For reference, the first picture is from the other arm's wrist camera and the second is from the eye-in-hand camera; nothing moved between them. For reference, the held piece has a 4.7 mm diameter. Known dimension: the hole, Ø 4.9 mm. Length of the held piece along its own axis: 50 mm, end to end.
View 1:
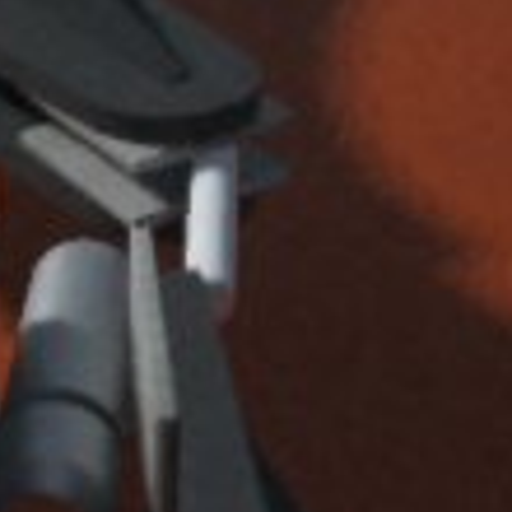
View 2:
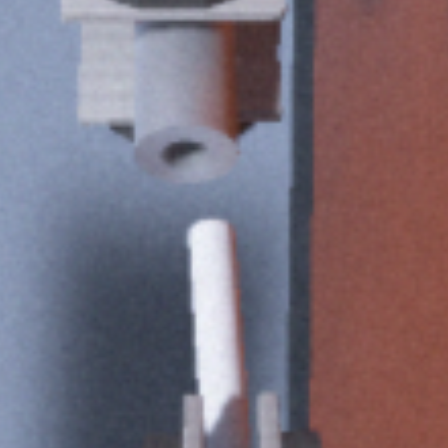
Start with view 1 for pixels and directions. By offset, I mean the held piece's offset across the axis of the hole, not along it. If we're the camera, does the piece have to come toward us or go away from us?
toward us
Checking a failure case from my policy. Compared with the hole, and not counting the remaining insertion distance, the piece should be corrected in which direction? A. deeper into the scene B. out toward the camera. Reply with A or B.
B
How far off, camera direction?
1 mm too far from the camera.
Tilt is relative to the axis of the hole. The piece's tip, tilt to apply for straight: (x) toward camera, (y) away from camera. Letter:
y
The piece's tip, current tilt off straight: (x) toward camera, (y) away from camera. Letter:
x
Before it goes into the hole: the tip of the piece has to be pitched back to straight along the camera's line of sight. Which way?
Away from the lens
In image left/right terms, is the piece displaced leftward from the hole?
No
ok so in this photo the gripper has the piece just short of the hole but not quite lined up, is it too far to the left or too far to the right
too far to the right
